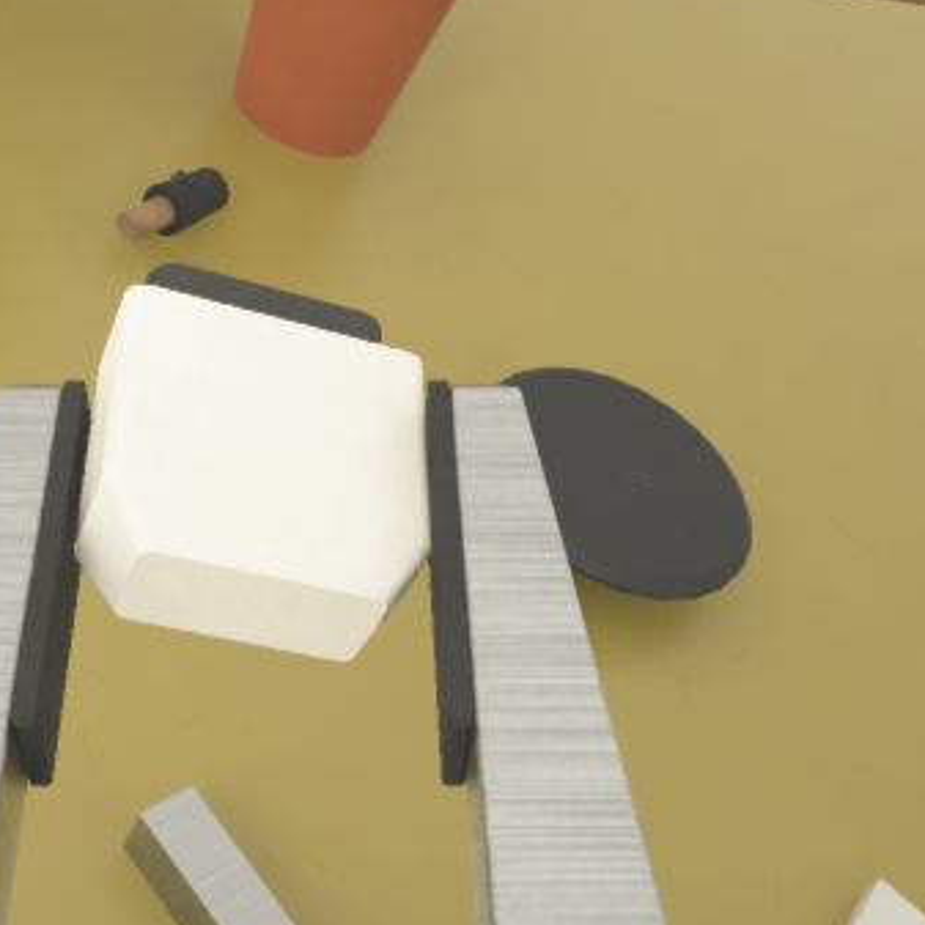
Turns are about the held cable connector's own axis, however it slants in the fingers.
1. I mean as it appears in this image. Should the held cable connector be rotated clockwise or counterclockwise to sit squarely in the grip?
Counterclockwise
